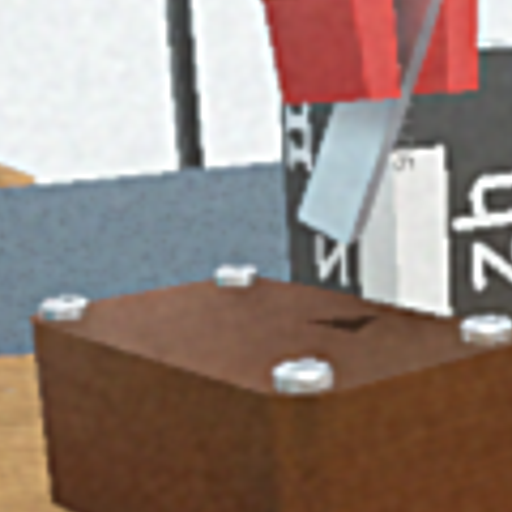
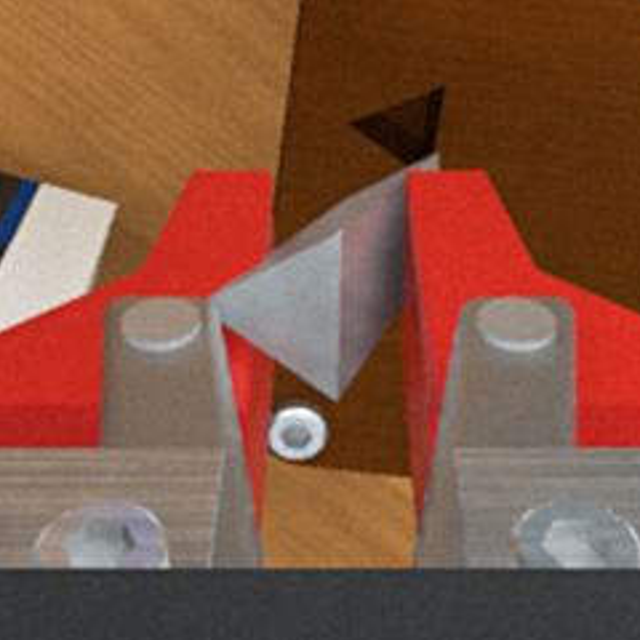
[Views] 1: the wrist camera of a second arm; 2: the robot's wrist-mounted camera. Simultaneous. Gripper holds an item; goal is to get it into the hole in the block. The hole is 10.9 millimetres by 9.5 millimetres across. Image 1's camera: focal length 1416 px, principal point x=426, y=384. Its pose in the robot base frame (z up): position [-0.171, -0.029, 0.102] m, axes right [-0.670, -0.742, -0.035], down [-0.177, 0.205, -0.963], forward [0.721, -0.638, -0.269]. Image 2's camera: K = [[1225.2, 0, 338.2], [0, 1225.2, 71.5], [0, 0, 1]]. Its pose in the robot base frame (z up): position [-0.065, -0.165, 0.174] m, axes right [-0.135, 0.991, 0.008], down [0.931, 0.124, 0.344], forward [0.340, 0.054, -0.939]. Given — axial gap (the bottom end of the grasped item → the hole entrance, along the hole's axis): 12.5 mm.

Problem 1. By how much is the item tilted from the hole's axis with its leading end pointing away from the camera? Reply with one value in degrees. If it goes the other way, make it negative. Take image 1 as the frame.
3

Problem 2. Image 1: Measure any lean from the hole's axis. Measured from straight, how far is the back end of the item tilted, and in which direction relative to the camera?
3°, toward the camera

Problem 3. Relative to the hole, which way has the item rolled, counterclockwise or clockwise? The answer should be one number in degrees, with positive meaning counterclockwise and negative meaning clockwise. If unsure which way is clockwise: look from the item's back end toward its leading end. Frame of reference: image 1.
8

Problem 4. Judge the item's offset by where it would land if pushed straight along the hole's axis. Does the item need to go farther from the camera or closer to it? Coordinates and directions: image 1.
Closer to the camera, by 2.1 mm.

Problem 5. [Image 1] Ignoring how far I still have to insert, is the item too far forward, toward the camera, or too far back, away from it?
It's too far back.
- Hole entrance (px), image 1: x=347, y=322
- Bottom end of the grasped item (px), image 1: x=336, y=233
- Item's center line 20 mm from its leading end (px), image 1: x=382, y=96
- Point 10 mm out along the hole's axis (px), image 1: x=344, y=252
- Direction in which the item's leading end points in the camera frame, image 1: [-0.33, 0.90, 0.28]
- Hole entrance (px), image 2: x=407, y=130
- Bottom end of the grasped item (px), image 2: x=406, y=203
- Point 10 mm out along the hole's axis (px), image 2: x=413, y=171
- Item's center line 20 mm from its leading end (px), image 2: x=367, y=240
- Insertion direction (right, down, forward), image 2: [-0.01, -0.34, 0.94]
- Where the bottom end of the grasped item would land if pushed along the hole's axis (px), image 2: x=399, y=149
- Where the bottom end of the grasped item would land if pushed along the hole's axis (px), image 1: x=340, y=319

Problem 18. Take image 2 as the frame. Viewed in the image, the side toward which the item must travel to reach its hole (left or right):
Right

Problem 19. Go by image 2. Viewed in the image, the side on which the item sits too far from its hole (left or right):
Left
